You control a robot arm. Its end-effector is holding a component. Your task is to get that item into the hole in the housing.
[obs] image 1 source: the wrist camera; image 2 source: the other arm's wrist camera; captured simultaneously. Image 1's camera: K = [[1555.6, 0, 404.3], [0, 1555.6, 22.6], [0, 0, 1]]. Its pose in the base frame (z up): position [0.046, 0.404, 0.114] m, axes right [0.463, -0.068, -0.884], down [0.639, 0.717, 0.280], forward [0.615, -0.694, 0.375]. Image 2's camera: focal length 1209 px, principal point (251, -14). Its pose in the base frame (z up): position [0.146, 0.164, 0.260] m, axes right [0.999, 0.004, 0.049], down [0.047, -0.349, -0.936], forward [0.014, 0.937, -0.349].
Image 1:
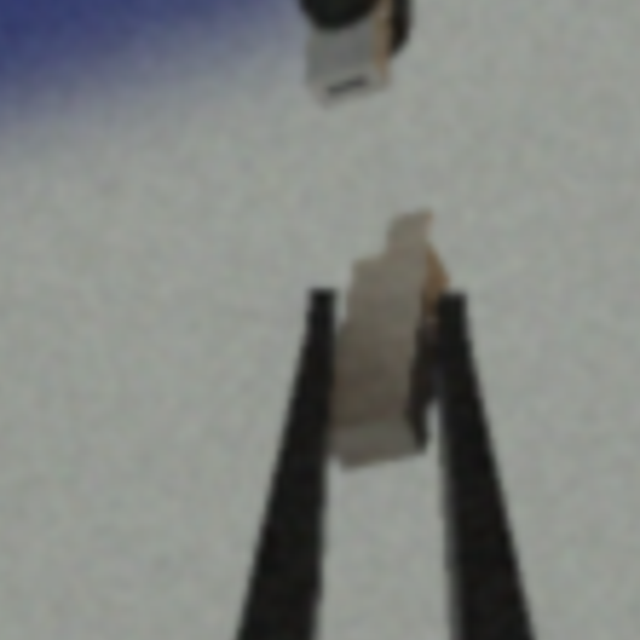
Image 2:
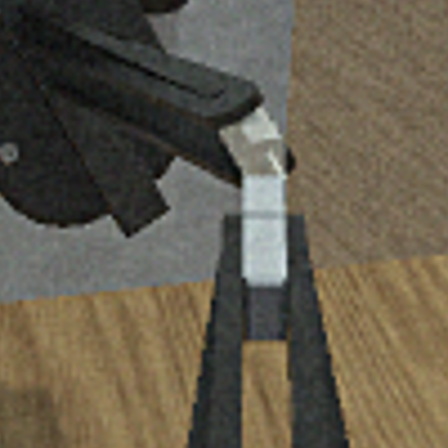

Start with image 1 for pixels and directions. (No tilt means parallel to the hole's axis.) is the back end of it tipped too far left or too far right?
left
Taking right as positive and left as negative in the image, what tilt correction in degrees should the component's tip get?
-6°
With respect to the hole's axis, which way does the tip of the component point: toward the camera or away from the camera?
Away
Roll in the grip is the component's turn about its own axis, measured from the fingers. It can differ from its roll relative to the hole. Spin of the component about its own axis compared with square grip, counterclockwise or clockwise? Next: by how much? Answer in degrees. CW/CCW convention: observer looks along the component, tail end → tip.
Hard to tell from this view: somewhere between 2 degrees counterclockwise and 36 degrees counterclockwise. I'd look again from closer, or from another side.
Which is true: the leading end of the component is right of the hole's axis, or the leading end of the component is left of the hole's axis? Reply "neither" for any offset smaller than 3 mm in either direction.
Right
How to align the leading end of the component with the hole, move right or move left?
Left
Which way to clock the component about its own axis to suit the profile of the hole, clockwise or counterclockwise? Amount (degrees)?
Hard to tell from this view: probably between 23 degrees clockwise and 10 degrees counterclockwise. A closer look or another angle would help.
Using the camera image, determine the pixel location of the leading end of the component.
(410, 215)
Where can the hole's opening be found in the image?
(346, 86)
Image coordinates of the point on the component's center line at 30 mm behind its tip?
(373, 439)
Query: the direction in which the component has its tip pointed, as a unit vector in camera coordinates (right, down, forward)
[0.11, -0.51, 0.85]
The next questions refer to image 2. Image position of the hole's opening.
(263, 207)
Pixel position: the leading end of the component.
(284, 189)
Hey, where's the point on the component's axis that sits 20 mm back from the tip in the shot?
(248, 134)
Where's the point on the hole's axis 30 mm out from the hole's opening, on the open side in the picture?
(261, 113)
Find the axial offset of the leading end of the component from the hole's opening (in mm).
17.5 mm
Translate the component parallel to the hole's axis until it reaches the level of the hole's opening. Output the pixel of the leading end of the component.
(287, 252)
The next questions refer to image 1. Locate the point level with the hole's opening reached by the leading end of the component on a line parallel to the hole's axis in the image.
(410, 87)
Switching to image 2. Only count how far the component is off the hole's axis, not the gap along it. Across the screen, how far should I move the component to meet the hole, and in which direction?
2.8 mm to the left
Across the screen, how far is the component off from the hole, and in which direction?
2.8 mm to the right
